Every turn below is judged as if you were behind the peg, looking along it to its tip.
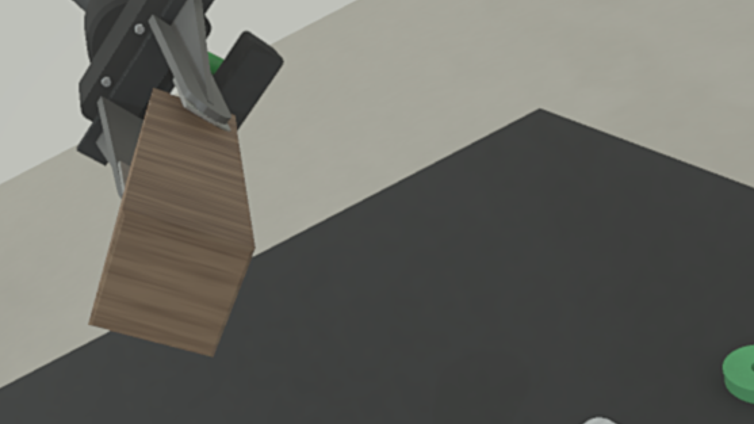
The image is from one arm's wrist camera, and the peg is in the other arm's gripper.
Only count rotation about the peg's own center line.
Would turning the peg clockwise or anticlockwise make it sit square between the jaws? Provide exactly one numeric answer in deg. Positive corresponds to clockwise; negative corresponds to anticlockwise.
-16.2
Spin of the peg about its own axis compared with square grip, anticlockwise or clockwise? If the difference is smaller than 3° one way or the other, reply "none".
Clockwise
